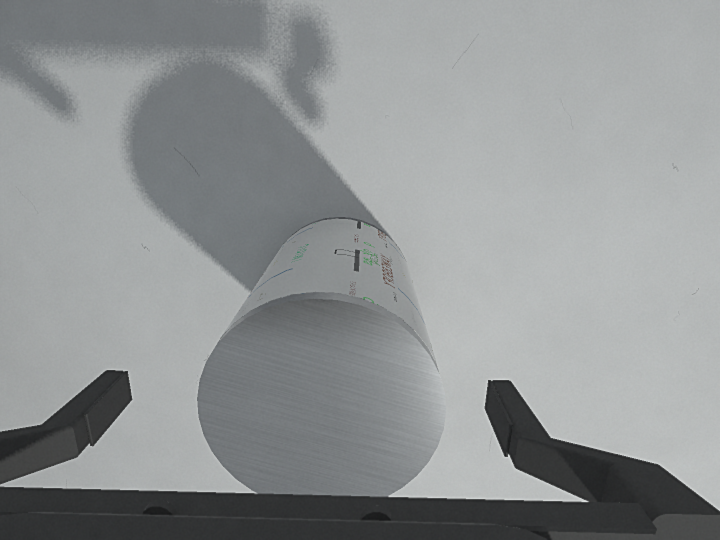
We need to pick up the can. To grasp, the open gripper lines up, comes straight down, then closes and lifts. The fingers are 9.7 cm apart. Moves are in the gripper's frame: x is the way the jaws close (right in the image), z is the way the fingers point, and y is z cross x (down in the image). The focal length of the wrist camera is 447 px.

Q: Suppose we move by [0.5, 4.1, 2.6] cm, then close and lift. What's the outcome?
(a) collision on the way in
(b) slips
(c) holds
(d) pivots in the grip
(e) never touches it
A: b
